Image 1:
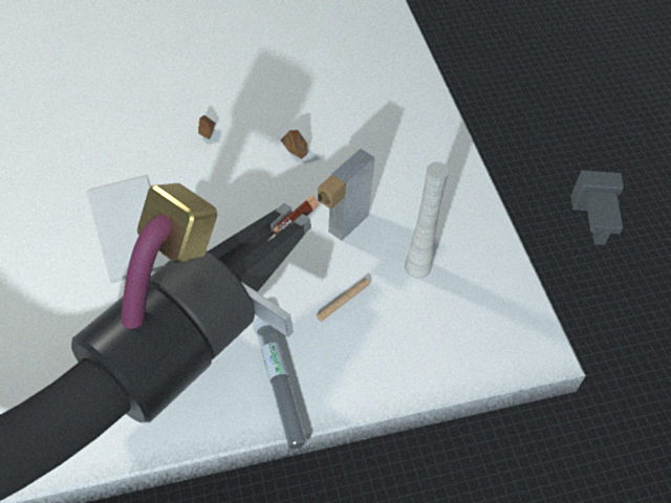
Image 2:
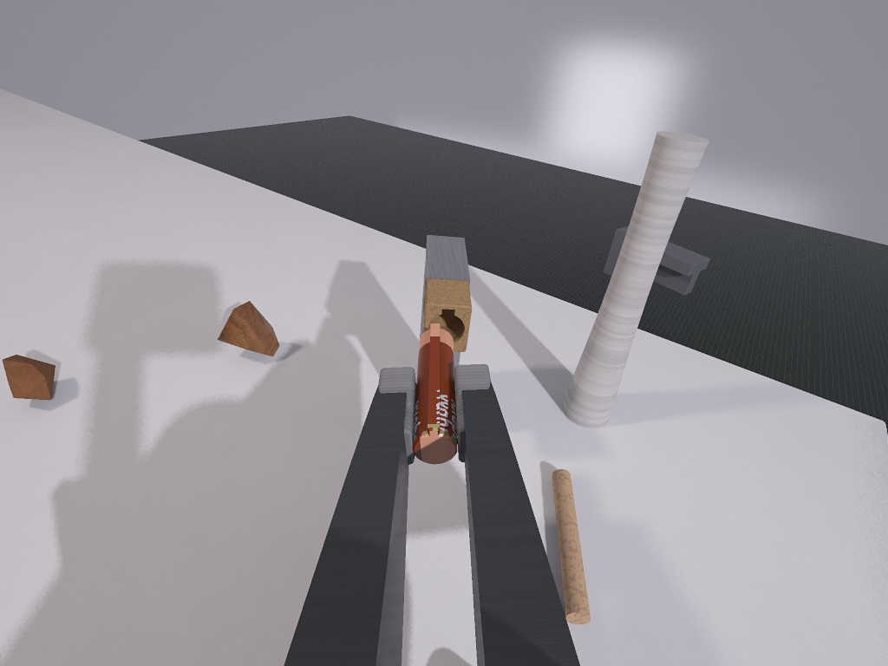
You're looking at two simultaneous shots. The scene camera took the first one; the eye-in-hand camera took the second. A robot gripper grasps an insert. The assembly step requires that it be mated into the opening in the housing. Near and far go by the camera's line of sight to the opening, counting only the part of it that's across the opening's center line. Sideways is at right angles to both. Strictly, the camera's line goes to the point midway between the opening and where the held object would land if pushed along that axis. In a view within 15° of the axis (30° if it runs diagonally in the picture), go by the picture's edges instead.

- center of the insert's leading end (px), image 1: [314, 201]
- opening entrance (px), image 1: [324, 198]
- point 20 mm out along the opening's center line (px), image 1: [306, 214]
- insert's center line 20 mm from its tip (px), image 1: [295, 217]
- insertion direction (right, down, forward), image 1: [0.64, -0.60, 0.47]
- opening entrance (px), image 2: [446, 329]
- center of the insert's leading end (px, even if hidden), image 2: [436, 341]
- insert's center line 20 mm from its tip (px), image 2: [435, 388]
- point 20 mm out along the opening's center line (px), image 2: [448, 371]
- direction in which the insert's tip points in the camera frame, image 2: [-0.01, -0.56, 0.83]
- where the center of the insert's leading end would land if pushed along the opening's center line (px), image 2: [436, 325]
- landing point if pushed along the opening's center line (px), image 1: [321, 195]
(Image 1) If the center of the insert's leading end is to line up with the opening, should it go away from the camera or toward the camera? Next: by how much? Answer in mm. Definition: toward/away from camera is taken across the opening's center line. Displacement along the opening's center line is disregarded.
1 mm toward
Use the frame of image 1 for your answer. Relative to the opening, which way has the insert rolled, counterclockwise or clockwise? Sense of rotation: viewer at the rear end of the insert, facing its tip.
counterclockwise
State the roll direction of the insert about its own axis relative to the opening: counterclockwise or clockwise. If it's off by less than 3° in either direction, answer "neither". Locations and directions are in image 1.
counterclockwise
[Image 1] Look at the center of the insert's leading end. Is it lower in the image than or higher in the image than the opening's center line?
higher
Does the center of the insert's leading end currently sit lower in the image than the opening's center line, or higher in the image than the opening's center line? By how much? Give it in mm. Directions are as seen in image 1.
3 mm higher
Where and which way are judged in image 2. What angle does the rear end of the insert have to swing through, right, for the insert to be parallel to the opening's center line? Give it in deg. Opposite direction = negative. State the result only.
1
